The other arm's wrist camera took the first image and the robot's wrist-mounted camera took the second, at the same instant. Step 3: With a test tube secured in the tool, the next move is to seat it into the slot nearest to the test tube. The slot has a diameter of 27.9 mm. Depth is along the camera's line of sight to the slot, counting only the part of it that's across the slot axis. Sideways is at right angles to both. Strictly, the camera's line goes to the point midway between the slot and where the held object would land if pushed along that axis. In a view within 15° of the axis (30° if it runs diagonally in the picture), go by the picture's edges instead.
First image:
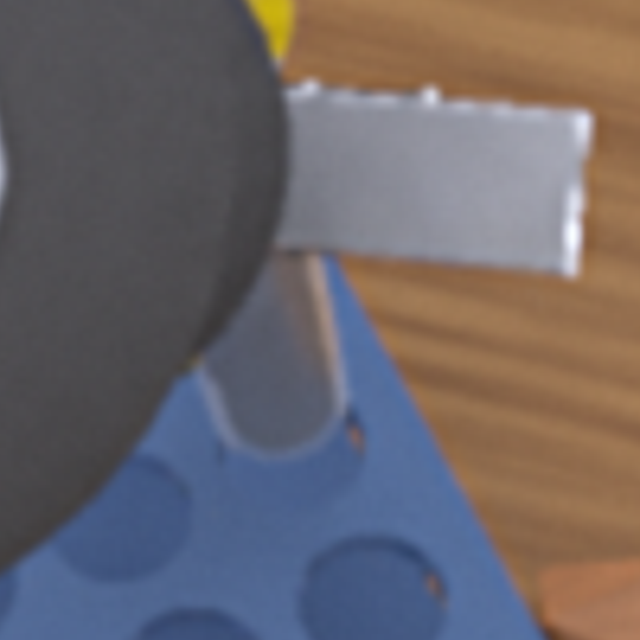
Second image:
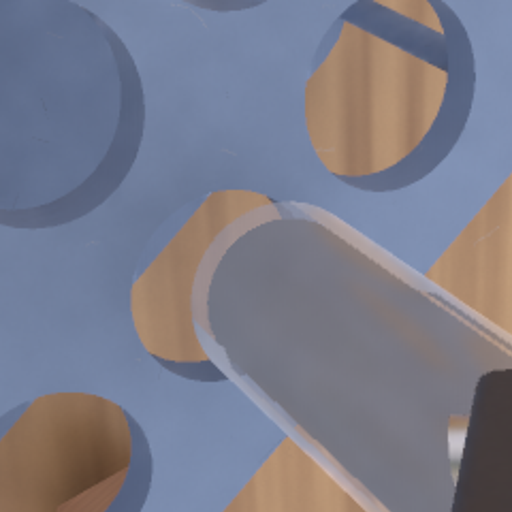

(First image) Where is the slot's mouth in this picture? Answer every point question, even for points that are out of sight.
[293, 445]
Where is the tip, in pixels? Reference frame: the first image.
[279, 401]
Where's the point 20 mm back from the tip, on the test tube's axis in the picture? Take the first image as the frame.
[265, 352]
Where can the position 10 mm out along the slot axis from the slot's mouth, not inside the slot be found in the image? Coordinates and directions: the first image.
[292, 419]
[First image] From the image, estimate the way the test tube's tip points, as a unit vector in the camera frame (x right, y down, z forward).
[0.04, 0.37, 0.93]
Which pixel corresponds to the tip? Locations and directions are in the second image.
[280, 295]
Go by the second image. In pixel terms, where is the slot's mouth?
[225, 288]
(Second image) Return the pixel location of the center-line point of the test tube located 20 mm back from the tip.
[343, 347]
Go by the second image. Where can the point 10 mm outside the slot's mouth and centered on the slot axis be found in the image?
[260, 316]
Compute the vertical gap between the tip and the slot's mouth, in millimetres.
11.7
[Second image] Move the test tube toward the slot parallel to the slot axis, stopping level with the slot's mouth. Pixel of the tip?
[239, 264]
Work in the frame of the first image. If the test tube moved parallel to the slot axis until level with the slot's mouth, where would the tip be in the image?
[280, 431]
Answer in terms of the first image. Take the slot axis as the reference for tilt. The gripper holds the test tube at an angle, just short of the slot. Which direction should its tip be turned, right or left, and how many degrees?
Left, 6 degrees
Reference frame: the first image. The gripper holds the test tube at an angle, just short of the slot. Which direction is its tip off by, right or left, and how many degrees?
Right, 6 degrees
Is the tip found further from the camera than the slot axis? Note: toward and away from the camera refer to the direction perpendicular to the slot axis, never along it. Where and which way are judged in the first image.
yes
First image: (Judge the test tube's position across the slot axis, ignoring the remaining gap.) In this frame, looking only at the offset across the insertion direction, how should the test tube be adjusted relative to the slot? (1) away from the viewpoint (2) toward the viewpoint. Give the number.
2
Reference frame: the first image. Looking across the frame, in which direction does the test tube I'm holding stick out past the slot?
To the left.
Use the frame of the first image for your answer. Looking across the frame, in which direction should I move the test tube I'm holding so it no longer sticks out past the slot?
To the right.
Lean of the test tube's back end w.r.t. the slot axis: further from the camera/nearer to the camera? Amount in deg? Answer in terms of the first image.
4° nearer
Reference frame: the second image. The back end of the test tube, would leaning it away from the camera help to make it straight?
Yes
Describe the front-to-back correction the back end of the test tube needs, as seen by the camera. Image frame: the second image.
Leaning away from the camera
